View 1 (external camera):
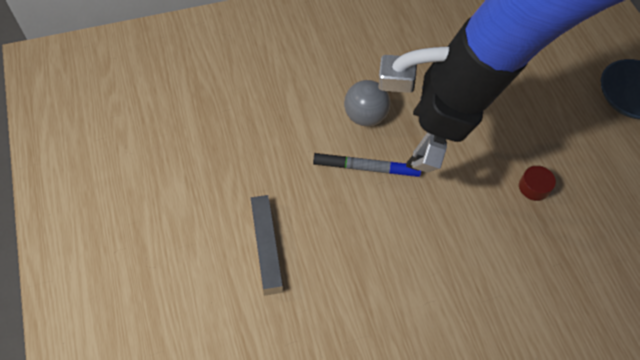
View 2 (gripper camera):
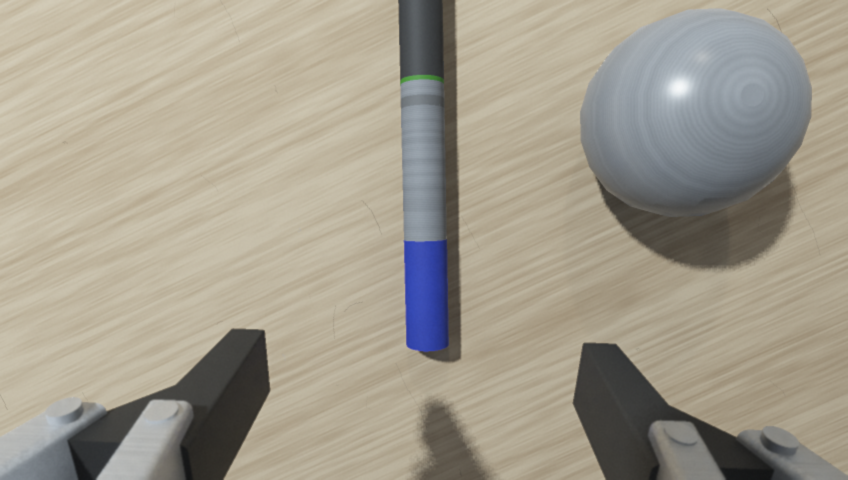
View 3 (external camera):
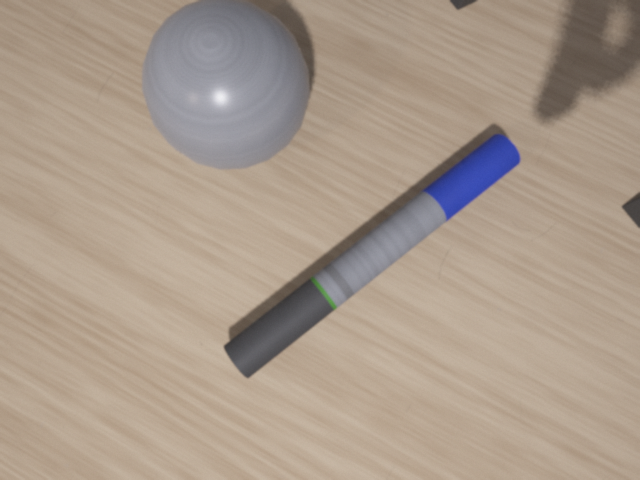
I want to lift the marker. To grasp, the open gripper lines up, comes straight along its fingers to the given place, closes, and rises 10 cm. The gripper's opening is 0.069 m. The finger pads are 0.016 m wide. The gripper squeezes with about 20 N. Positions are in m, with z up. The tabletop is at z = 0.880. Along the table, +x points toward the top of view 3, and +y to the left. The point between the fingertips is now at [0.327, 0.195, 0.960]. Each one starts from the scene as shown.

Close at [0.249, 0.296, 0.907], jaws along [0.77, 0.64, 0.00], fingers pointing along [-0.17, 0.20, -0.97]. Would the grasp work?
No

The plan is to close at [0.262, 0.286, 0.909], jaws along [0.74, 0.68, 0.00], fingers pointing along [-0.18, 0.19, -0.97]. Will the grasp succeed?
No.

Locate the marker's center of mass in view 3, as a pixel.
[376, 251]
